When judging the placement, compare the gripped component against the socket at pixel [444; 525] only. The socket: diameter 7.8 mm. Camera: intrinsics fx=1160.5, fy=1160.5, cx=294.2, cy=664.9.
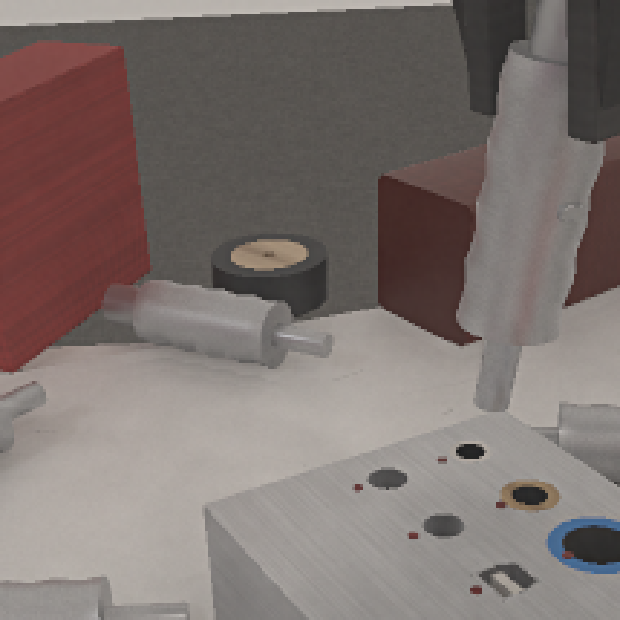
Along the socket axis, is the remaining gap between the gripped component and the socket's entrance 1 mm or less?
No
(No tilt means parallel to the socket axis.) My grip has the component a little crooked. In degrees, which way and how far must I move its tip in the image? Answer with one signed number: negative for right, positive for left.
-7°
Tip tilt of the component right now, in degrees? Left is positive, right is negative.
+7°
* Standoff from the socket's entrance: 11.7 mm
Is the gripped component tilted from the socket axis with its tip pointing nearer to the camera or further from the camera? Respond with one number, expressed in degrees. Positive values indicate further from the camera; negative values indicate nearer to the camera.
-1
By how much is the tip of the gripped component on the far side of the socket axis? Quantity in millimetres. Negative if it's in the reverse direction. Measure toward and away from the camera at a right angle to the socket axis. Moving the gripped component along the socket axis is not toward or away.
25.0
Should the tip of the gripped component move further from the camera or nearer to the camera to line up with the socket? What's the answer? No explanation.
Nearer
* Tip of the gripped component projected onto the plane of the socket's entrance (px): (486, 458)
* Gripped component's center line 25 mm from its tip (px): (517, 278)
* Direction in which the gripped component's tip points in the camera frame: [-0.09, 0.76, 0.64]
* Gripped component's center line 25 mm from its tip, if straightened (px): (499, 278)
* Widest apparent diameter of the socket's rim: 43 px
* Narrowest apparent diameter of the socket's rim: 23 px
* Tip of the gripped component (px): (490, 404)
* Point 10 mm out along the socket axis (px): (446, 478)
